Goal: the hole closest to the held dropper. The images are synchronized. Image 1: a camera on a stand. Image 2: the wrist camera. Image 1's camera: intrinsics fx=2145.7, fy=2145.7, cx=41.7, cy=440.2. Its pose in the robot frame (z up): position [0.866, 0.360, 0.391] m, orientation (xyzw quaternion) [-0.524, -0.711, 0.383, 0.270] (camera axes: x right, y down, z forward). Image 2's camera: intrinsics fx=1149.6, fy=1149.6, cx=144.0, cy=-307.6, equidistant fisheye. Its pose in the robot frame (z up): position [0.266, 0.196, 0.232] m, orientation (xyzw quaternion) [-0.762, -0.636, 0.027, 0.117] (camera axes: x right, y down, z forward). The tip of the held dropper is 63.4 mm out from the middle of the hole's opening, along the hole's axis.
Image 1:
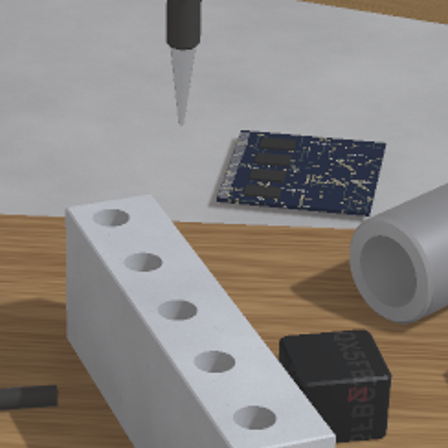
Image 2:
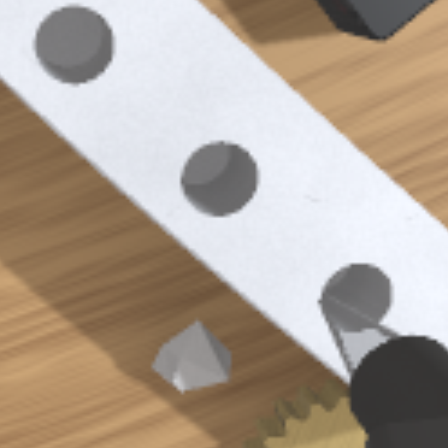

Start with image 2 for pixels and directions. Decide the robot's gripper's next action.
It's lined up and straight, so push it straight in.
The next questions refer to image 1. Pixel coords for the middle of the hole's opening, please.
[177, 310]
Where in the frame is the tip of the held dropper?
[181, 124]
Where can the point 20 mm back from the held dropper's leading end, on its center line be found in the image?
[182, 61]
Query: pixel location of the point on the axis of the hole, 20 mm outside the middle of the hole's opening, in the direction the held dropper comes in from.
[178, 253]
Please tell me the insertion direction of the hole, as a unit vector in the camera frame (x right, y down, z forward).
[0.02, 0.83, 0.56]
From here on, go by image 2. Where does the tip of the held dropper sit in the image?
[325, 301]
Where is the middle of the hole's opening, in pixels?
[220, 179]
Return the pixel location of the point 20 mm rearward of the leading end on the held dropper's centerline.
[382, 363]
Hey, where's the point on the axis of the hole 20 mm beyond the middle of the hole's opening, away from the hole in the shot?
[244, 207]
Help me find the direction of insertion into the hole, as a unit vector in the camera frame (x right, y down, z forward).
[-0.11, 0.21, 0.97]
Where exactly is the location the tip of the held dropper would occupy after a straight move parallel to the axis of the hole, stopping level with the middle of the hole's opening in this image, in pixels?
[221, 183]
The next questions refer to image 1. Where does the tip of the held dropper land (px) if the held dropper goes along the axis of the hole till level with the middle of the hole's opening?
[177, 311]
